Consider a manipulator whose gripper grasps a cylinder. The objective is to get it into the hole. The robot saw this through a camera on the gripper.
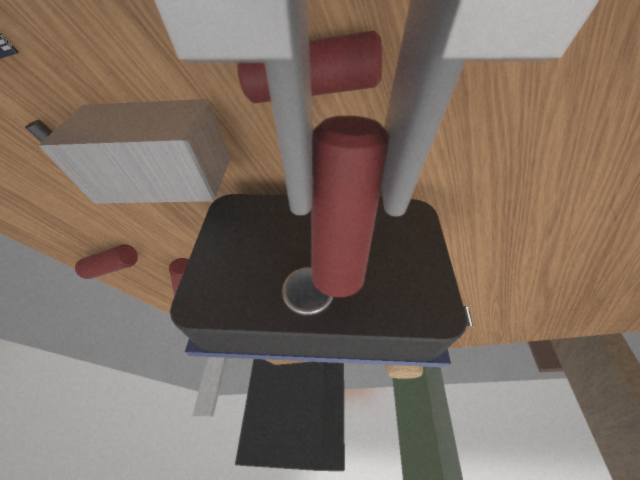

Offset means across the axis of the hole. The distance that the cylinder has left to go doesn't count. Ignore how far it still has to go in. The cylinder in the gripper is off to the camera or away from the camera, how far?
To the camera, 6.3 mm.
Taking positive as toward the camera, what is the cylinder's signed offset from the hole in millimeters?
+6.3 mm
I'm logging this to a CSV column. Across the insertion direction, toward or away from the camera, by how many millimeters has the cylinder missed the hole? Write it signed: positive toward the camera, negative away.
6.3
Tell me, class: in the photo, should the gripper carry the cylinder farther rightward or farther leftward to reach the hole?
It should carry it farther leftward.
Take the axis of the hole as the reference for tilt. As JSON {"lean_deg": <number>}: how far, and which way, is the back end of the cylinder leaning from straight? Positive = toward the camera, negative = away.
{"lean_deg": -12}
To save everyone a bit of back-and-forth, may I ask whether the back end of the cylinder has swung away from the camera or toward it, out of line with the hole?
Away
